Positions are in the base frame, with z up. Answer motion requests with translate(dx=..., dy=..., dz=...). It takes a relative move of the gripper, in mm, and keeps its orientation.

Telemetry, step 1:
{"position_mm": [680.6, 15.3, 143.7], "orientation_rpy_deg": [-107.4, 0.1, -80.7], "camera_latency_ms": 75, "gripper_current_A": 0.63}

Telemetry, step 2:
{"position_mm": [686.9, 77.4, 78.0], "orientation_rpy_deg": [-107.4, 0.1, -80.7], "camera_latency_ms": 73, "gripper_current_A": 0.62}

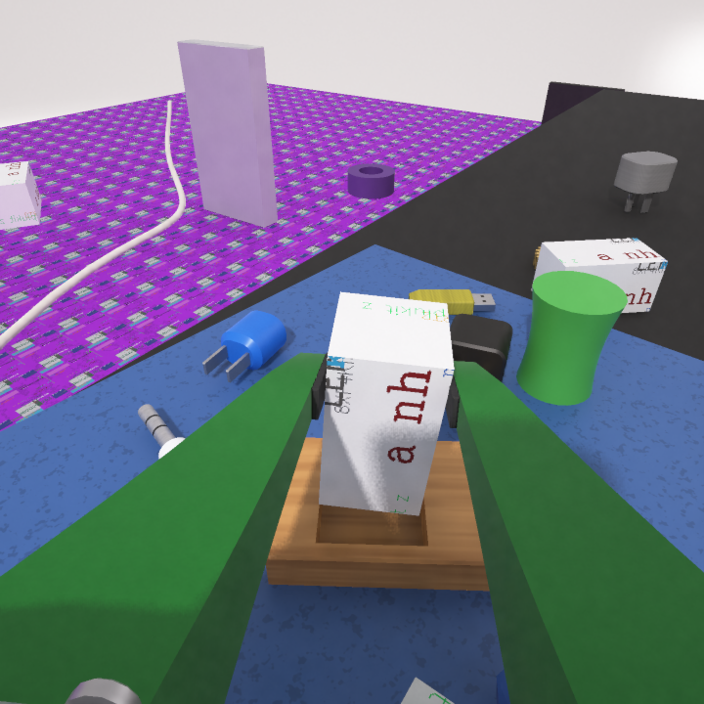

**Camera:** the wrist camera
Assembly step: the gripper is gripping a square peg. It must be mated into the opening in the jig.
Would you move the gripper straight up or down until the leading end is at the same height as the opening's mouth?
translate(dx=0.0, dy=0.0, dz=-7.9)
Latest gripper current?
0.62 A
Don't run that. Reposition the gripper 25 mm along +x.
translate(dx=25.0, dy=0.0, dz=0.0)
